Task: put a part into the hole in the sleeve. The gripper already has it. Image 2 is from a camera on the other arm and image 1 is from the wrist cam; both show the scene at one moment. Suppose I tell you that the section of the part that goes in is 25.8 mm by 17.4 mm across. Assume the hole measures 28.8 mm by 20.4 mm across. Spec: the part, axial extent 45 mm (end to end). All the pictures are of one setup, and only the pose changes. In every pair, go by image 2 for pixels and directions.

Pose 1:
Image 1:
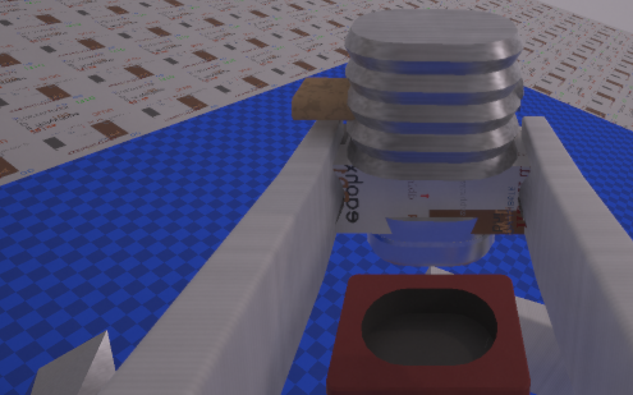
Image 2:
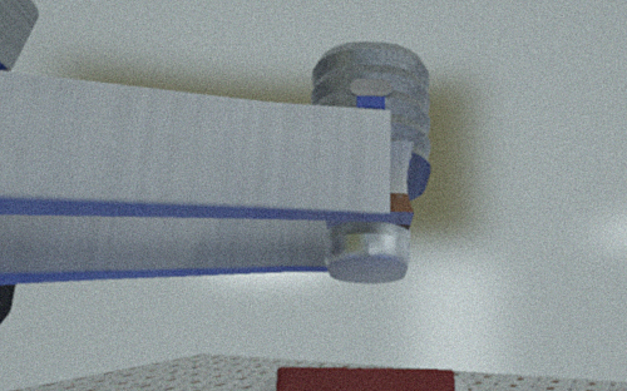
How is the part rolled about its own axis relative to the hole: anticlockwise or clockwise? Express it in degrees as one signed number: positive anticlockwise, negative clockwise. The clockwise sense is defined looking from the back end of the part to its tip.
0
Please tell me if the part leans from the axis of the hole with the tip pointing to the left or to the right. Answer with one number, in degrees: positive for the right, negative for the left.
0
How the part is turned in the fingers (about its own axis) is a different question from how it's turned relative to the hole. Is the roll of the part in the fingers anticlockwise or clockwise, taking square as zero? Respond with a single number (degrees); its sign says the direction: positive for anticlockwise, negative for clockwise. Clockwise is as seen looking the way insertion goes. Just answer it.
0
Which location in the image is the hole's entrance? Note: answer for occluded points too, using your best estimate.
(365, 372)
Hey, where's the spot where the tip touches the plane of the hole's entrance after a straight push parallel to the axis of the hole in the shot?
(365, 372)

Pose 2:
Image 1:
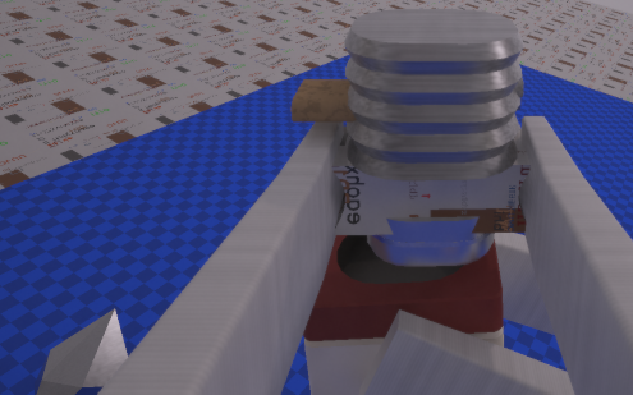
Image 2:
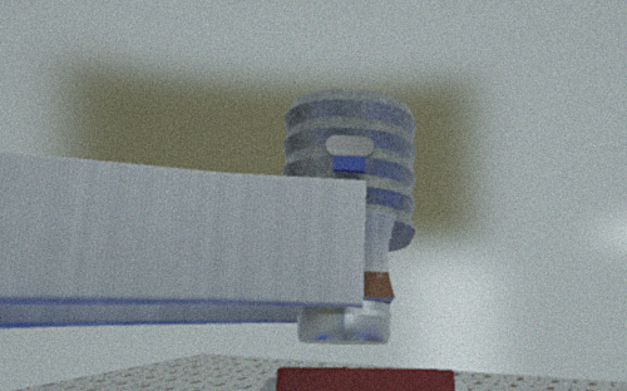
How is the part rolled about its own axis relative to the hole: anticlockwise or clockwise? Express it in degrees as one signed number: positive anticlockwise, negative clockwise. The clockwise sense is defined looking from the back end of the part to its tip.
2
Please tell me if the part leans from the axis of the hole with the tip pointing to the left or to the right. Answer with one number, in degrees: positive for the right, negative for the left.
0
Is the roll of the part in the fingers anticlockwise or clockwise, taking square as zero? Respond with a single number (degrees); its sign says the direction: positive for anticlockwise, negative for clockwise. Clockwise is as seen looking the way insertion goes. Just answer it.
2
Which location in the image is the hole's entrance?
(365, 372)
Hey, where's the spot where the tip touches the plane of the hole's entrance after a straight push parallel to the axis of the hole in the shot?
(343, 370)

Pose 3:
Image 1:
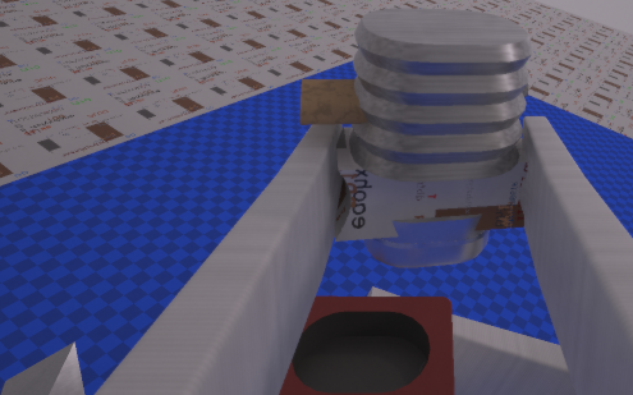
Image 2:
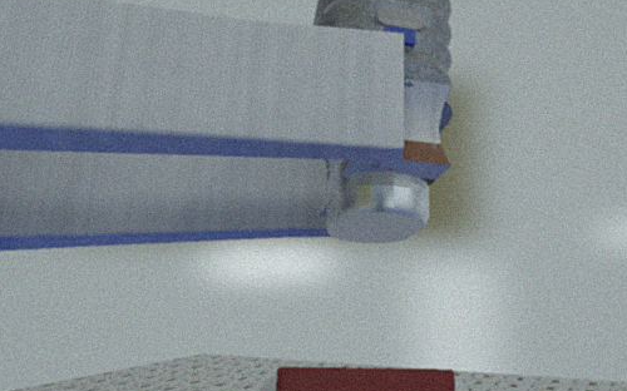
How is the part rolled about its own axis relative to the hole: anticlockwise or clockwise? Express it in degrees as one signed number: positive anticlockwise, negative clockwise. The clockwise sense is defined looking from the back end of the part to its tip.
12
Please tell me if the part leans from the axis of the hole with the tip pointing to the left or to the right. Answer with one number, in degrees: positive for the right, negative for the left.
0
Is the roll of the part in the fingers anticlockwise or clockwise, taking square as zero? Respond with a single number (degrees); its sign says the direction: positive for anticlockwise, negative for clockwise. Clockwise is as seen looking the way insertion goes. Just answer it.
12
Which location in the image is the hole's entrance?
(365, 372)
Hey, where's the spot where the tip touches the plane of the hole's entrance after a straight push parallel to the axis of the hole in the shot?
(373, 369)

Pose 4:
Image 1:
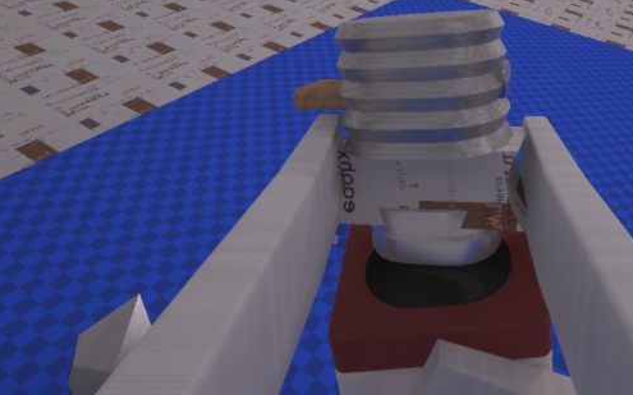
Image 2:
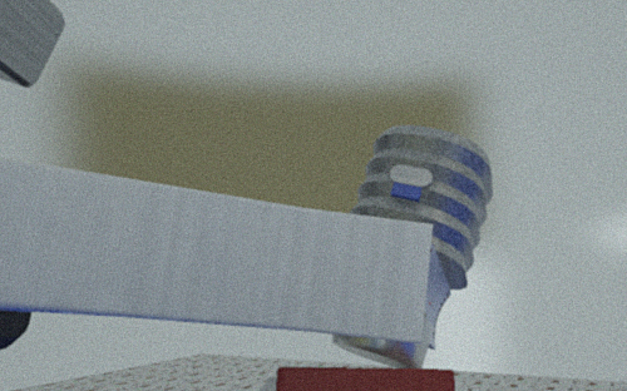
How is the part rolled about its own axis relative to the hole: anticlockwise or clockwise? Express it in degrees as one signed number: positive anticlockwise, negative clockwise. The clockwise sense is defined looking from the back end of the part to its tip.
-15
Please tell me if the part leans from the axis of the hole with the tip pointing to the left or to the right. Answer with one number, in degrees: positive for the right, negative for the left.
-17
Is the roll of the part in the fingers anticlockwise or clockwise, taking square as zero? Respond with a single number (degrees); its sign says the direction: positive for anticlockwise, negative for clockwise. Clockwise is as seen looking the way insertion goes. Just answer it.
-16
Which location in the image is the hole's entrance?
(365, 372)
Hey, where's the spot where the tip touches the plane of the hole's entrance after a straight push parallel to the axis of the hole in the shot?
(376, 372)
